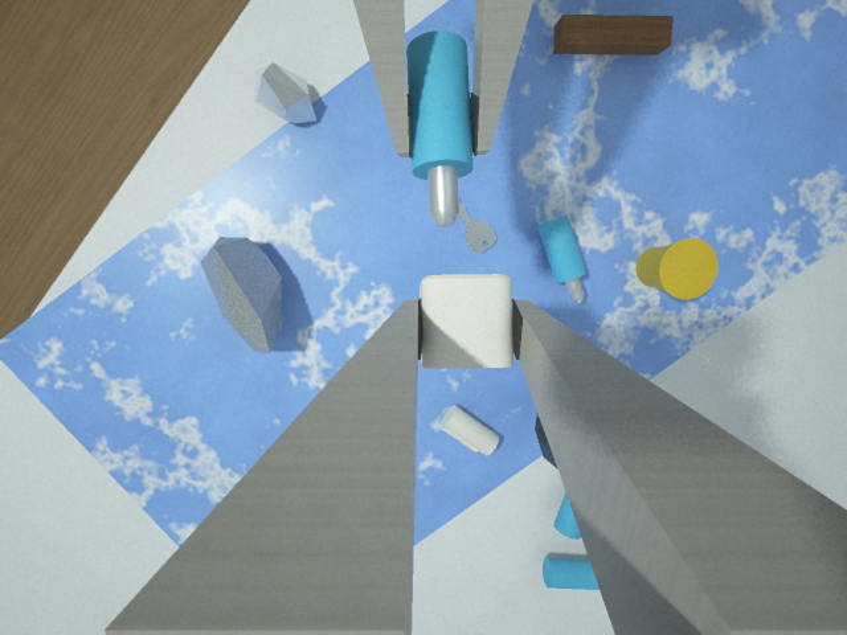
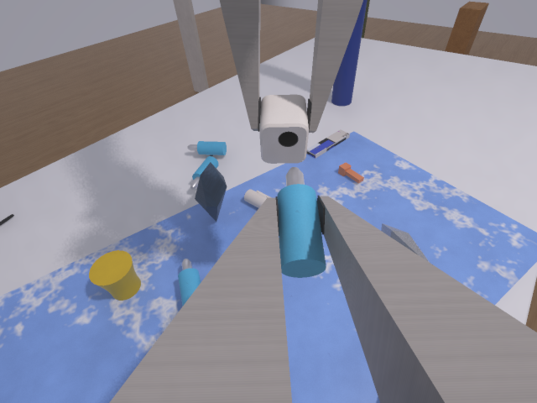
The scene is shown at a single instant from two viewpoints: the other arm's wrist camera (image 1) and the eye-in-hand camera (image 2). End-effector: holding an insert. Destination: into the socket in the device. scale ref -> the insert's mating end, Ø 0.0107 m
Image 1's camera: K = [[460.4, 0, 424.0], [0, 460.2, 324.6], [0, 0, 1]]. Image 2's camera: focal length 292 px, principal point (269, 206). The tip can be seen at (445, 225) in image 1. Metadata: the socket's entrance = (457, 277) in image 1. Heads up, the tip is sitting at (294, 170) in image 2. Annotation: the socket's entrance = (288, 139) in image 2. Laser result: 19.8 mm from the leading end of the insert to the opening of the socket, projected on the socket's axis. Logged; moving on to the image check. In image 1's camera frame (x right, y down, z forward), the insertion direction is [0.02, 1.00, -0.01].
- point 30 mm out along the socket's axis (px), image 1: (455, 192)
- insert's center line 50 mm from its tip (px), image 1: (438, 89)
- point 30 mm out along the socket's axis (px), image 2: (289, 175)
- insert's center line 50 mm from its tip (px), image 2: (300, 242)
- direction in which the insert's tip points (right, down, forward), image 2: [-0.02, -0.82, 0.58]
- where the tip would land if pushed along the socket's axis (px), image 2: (292, 147)
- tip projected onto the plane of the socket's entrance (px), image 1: (446, 280)
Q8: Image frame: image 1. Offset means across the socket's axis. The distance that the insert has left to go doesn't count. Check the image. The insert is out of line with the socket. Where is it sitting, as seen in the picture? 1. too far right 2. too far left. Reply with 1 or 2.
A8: 2
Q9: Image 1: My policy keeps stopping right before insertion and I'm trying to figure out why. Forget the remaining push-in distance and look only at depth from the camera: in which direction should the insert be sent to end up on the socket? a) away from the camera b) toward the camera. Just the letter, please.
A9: b
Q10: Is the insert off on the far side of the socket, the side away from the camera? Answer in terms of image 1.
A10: Yes
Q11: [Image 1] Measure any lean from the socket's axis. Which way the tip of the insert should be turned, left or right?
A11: It should be turned to the left.
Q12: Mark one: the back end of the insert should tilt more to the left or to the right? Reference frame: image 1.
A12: right
